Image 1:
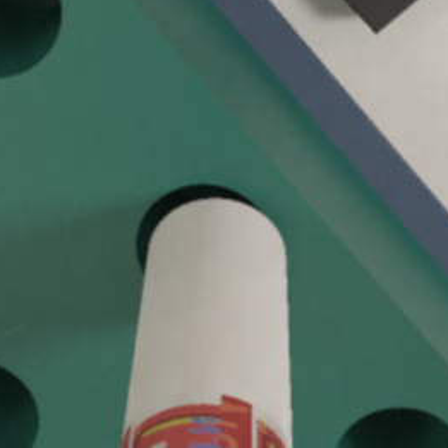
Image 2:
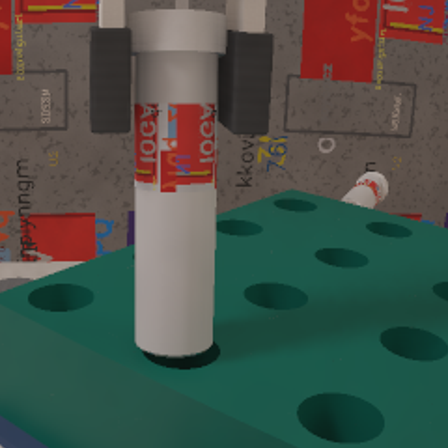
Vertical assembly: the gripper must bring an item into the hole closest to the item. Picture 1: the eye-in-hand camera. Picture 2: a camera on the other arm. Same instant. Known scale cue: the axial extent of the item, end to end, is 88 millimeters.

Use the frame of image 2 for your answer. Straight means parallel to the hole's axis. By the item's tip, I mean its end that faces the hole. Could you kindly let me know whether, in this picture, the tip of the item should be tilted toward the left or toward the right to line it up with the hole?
The tip should be tilted toward the left.

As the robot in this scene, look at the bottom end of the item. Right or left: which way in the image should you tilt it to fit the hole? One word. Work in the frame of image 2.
left

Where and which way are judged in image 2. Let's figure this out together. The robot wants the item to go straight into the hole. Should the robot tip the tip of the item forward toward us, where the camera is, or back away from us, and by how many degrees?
Back away from us, 8 degrees.

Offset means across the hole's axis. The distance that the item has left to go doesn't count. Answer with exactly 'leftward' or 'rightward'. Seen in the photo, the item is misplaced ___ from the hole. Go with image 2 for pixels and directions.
leftward

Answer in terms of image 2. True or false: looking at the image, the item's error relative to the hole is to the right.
False

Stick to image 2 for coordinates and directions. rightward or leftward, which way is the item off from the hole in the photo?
leftward
